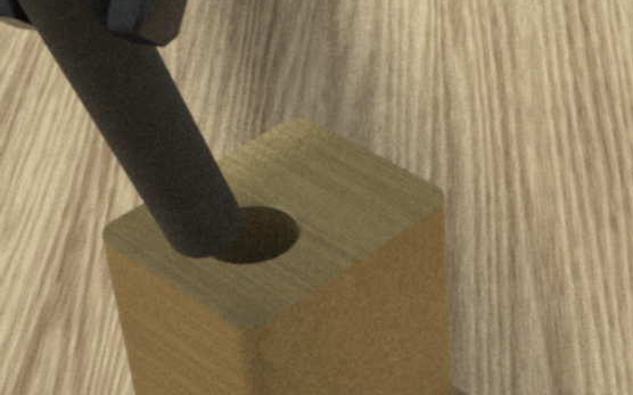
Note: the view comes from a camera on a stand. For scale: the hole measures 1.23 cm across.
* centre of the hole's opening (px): [250, 232]
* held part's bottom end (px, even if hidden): [206, 228]
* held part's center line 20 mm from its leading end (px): [157, 142]
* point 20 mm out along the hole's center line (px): [232, 103]
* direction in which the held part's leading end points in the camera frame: [0.10, 0.51, 0.85]
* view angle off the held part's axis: 33°
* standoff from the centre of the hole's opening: 8.6 mm
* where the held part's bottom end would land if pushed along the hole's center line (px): [215, 282]
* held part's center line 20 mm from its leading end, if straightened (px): [185, 90]

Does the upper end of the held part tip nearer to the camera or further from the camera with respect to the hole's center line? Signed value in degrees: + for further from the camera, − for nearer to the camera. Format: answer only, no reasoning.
-21

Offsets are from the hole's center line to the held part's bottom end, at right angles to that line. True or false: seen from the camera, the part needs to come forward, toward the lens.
False

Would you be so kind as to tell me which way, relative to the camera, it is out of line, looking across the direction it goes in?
Toward the camera

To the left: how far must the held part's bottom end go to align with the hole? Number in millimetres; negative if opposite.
-5.3

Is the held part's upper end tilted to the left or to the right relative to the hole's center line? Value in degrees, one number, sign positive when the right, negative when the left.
-11
